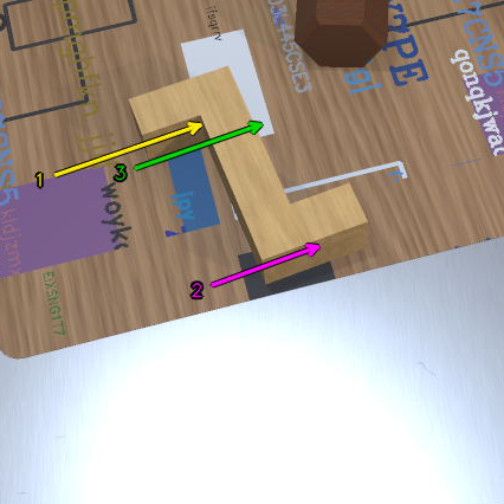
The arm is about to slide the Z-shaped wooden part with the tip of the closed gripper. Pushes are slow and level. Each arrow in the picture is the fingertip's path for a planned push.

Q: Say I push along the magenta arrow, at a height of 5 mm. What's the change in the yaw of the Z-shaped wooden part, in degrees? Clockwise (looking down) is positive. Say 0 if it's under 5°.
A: -24
